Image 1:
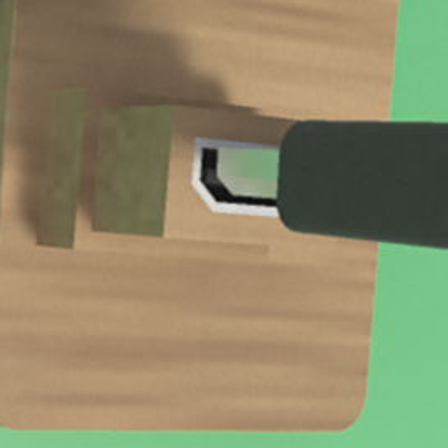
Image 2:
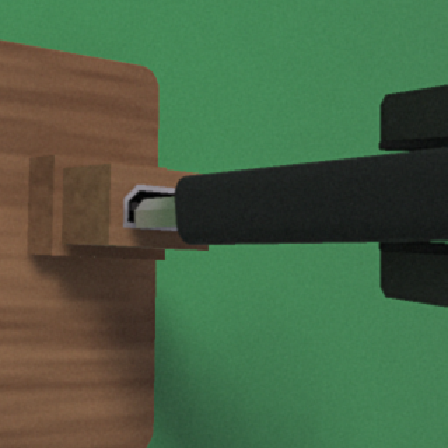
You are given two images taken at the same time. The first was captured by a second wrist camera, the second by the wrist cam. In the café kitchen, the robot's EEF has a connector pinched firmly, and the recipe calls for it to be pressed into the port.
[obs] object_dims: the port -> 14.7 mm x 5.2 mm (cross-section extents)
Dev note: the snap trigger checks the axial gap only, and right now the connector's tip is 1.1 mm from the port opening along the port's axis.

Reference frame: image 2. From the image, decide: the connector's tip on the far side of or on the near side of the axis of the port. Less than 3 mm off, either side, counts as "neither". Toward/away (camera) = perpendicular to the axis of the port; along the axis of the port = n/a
neither
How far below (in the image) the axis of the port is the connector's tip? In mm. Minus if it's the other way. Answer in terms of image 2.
0.8
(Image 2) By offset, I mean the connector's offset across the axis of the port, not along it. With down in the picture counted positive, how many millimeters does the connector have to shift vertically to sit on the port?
-0.8 mm
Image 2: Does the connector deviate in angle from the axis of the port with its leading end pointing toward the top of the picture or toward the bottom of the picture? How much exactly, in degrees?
2 degrees down
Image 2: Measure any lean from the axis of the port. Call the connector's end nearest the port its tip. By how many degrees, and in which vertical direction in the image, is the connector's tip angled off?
2° down
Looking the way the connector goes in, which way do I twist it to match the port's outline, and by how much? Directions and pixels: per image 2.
Clockwise, 4°
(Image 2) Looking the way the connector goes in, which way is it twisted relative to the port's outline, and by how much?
Counterclockwise, 4°
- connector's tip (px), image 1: [270, 171]
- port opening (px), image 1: [257, 179]
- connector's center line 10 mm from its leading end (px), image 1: [361, 177]
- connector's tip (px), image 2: [165, 213]
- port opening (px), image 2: [161, 208]
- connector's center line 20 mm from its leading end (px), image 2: [291, 205]
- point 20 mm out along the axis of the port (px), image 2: [285, 205]
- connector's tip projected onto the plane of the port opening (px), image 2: [159, 213]
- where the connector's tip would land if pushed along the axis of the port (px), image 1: [261, 171]
